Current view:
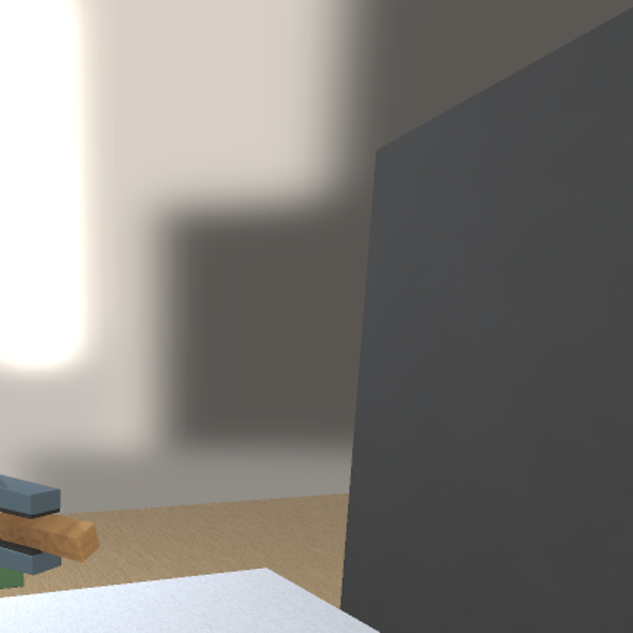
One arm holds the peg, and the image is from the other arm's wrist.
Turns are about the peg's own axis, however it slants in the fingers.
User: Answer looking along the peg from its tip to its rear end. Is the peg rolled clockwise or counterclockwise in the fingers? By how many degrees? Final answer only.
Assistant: 20° counterclockwise
